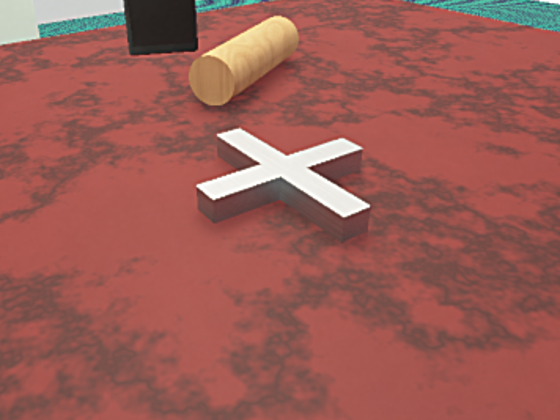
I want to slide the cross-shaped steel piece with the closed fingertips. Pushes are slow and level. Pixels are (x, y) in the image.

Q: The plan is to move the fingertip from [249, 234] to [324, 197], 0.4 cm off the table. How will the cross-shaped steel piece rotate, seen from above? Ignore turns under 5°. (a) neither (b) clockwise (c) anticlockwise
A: c
